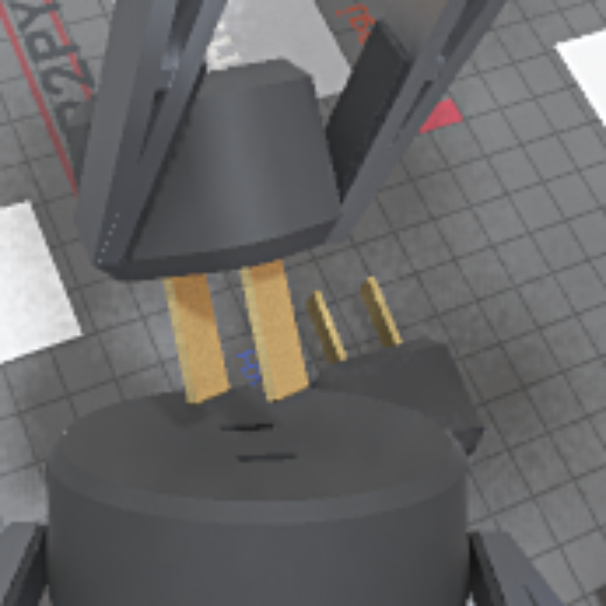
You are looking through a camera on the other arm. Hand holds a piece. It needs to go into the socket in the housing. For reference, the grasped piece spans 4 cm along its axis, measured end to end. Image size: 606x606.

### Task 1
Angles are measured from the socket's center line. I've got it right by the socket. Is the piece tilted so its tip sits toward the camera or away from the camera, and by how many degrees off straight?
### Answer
Tip toward the camera, 4°
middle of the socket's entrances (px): [257, 442]
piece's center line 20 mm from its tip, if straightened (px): [246, 233]
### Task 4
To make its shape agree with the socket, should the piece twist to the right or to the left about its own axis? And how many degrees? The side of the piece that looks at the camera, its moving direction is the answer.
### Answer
left, 41 degrees
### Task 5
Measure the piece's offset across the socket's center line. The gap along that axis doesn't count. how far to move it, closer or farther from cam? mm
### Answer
farther, 4.3 mm
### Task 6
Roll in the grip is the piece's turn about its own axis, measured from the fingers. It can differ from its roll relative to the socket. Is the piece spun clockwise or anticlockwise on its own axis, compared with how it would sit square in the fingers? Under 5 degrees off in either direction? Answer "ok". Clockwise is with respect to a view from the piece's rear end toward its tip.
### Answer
anticlockwise
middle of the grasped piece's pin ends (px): [248, 397]
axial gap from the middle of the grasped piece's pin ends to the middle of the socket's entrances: 6.7 mm
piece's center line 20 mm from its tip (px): [214, 235]
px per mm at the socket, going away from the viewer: 2.4
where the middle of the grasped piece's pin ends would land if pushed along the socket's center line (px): [248, 452]
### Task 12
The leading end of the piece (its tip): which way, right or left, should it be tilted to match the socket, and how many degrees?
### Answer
Left, 11°
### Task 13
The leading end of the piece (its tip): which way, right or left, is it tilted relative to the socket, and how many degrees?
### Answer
Right, 11°
